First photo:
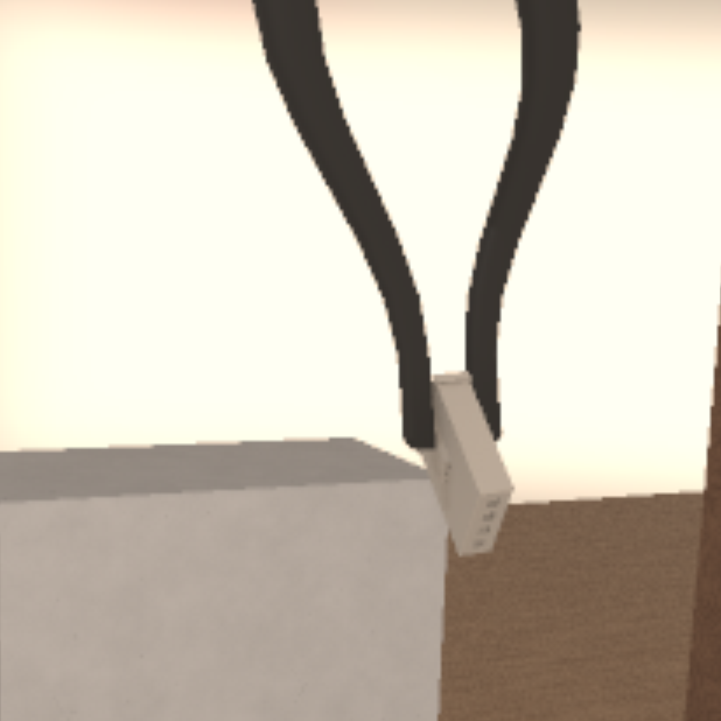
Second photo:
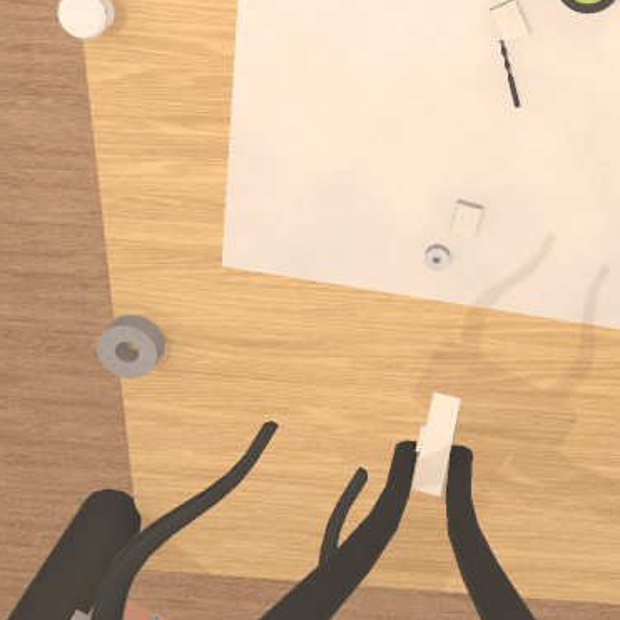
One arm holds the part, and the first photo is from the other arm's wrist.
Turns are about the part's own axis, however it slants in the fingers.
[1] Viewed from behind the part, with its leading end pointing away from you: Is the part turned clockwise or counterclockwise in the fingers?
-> clockwise
